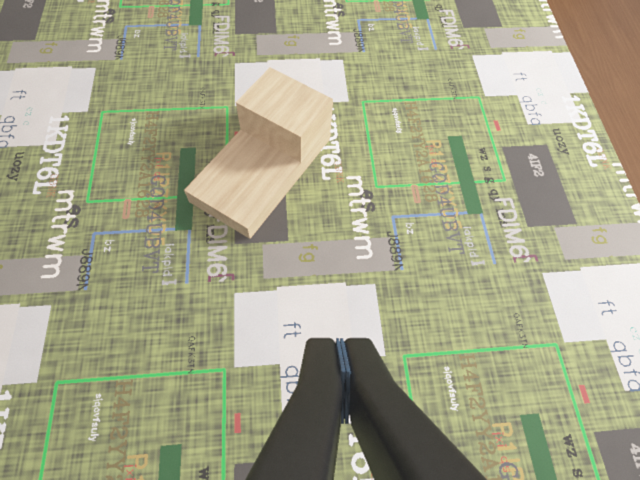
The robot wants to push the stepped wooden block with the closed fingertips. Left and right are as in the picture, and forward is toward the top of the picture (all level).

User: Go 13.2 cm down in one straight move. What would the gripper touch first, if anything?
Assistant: Nothing
